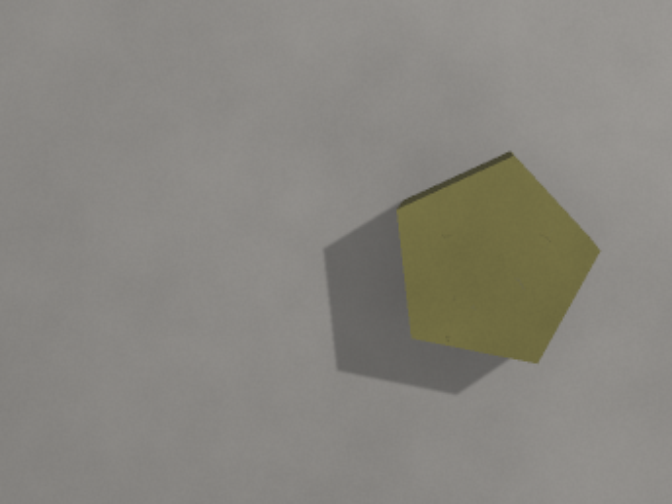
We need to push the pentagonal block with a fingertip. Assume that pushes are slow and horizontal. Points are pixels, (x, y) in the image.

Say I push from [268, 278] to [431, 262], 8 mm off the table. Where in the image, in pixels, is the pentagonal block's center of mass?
[491, 256]

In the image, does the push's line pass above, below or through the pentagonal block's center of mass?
Through it

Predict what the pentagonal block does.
It slides along with almost no turn.
